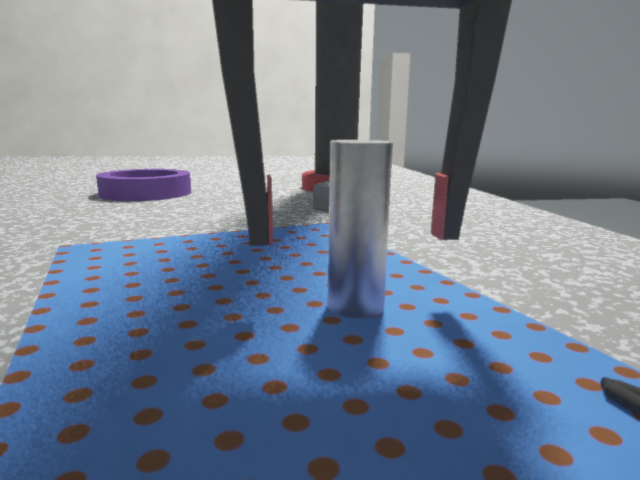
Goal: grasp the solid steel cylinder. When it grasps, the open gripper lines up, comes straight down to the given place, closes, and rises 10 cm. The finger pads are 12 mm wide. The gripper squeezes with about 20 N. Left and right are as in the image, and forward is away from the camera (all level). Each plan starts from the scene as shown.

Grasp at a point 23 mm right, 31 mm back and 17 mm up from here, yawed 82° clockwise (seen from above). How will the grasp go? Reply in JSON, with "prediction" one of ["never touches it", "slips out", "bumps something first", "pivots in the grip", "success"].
{"prediction": "bumps something first"}

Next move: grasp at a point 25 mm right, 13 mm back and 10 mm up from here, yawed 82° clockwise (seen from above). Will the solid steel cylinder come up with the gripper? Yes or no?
No

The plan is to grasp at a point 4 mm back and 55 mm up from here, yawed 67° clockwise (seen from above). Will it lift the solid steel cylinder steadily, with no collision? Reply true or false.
false

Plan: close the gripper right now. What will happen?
It's held firmly, and lifts cleanly.

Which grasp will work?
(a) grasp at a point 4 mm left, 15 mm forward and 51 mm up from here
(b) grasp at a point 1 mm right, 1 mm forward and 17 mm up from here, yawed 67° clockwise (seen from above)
(b)

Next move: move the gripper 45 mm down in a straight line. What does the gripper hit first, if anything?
The table

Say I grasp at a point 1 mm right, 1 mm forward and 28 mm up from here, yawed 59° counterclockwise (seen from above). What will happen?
It's held firmly, and lifts cleanly.

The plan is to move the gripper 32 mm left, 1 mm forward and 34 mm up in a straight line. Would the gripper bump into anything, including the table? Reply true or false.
true

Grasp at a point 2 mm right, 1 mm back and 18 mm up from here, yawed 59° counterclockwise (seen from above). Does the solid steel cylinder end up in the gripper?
Yes

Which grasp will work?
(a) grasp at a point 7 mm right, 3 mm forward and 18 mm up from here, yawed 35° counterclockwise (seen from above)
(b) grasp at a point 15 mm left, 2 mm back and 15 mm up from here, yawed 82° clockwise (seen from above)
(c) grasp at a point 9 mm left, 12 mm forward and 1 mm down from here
(a)

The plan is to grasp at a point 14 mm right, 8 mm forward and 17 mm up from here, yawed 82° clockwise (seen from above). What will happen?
A finger catches its edge, and pushes it aside.

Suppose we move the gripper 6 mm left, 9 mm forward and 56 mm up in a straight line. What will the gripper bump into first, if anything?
Nothing

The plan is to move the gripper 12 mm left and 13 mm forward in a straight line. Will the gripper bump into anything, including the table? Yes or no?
No
